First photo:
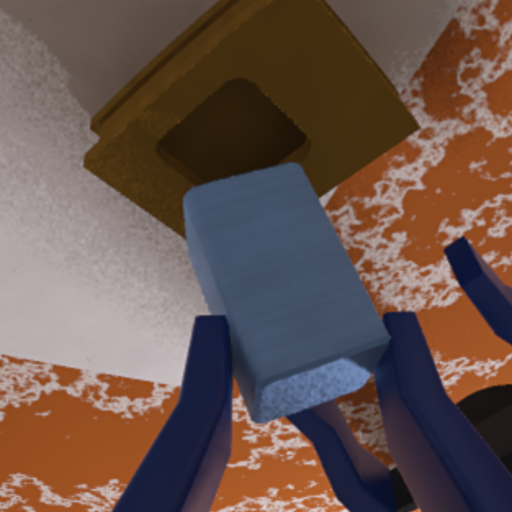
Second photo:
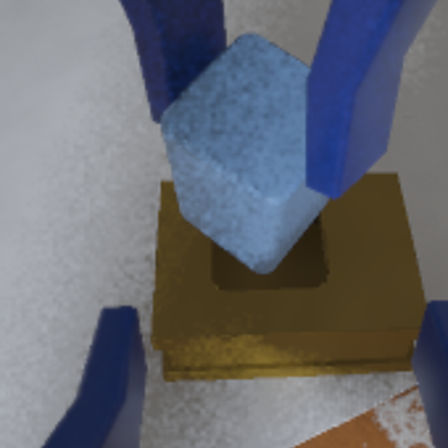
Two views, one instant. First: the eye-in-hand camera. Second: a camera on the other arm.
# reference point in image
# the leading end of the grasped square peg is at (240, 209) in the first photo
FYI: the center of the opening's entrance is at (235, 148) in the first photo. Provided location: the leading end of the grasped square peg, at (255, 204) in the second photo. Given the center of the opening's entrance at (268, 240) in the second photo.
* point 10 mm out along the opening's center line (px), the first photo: (238, 168)
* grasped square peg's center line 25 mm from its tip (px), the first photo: (273, 283)
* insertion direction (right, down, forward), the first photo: [-0.13, -0.75, 0.65]
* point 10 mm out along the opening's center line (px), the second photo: (268, 221)
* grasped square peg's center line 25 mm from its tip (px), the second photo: (257, 168)
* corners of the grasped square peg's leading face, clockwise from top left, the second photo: (246, 138), (327, 196), (264, 275), (181, 212)
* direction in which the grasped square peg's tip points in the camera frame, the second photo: [0.01, 0.22, 0.98]
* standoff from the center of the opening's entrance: 22 mm
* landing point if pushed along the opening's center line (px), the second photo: (256, 250)
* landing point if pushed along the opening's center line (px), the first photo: (233, 163)
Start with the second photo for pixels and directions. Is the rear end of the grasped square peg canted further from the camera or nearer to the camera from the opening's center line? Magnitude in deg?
nearer, 19°
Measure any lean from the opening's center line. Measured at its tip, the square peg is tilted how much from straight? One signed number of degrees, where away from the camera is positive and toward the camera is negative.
+19°
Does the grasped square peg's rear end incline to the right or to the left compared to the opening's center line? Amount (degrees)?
right, 2°
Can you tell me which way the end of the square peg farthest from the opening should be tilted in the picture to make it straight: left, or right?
Left
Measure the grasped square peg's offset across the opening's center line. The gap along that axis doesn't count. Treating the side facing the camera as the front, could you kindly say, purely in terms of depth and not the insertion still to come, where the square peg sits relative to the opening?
In front of it
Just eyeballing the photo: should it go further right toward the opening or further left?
It should go further right.
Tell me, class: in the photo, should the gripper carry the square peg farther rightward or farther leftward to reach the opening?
It should carry it farther rightward.
